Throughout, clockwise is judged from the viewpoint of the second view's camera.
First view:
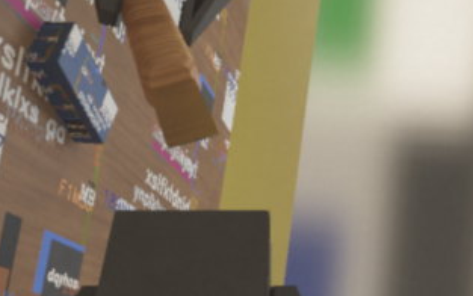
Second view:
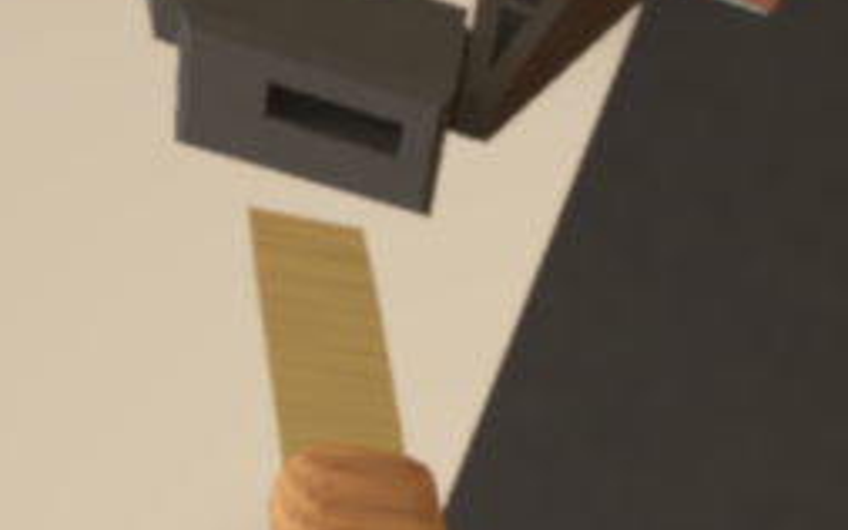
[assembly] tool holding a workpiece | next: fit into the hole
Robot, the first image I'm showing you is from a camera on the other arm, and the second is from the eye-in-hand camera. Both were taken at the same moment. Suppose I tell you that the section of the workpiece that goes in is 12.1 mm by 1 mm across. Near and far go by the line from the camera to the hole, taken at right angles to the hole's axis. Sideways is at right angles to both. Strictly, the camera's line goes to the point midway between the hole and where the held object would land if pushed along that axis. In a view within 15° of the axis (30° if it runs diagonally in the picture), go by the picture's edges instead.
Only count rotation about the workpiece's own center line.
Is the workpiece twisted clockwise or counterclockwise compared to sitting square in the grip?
clockwise
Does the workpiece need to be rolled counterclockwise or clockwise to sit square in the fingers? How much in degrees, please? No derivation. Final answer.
counterclockwise, 25°
